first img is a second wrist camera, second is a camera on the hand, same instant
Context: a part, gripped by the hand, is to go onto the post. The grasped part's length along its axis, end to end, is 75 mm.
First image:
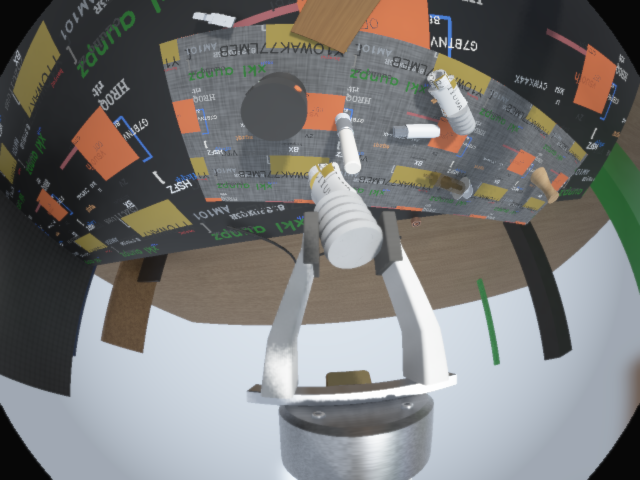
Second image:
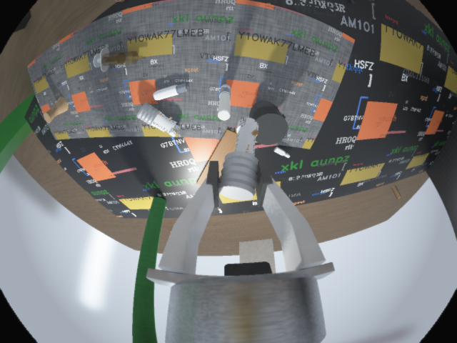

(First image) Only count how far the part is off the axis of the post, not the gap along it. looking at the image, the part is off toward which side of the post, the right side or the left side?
the left side
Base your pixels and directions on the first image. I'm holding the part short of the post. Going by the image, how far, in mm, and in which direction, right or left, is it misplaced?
24.1 mm, left
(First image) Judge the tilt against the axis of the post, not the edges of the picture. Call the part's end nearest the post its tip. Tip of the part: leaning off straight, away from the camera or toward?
Away
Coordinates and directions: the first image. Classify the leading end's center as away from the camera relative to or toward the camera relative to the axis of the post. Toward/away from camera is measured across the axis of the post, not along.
Toward
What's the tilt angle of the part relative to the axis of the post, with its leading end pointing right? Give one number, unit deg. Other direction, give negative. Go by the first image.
-13
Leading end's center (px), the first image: (321, 176)
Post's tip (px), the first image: (352, 168)
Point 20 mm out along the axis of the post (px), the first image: (356, 185)
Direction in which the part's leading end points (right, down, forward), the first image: [-0.21, -0.68, 0.70]
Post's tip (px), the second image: (224, 115)
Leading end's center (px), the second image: (248, 124)
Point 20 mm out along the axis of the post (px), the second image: (223, 125)
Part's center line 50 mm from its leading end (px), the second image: (240, 166)
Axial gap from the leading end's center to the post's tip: 13.2 mm
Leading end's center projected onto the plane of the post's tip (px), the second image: (247, 118)
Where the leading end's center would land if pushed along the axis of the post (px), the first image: (321, 164)
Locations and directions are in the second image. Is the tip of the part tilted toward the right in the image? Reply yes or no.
yes
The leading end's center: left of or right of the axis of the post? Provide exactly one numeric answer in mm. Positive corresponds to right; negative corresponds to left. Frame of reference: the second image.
24.4
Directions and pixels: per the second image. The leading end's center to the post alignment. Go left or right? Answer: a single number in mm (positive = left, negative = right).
24.4
